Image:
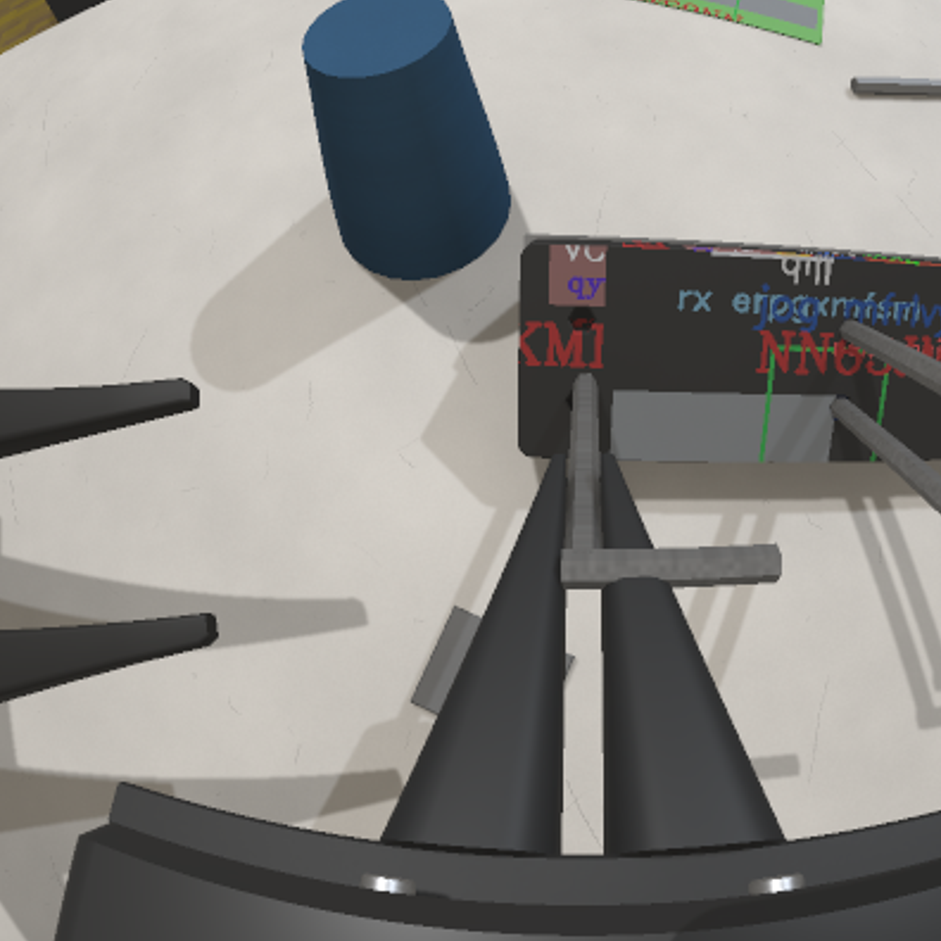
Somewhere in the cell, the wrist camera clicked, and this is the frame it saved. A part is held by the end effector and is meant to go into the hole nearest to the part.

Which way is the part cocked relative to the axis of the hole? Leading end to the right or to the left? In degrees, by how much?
0°
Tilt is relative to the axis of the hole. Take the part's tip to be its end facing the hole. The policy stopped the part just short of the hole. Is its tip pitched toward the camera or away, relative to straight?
Its tip is pitched toward the camera.
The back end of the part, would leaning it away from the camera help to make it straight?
No
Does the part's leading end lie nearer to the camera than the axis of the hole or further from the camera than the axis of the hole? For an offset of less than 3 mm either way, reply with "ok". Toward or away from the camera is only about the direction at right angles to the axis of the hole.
Nearer
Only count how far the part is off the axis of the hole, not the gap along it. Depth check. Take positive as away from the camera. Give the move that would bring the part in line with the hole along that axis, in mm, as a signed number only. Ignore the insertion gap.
+5.1
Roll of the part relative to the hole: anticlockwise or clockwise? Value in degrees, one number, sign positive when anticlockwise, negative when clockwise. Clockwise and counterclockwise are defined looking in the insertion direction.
+2
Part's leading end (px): (585, 382)
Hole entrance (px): (579, 402)
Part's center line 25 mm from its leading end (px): (584, 425)
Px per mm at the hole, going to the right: 4.3
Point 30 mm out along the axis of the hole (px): (578, 449)
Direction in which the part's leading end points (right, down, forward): [0.04, -0.27, 0.96]
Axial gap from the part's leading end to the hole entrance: 1.2 mm
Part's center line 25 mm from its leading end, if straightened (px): (585, 417)
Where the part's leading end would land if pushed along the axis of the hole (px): (585, 381)
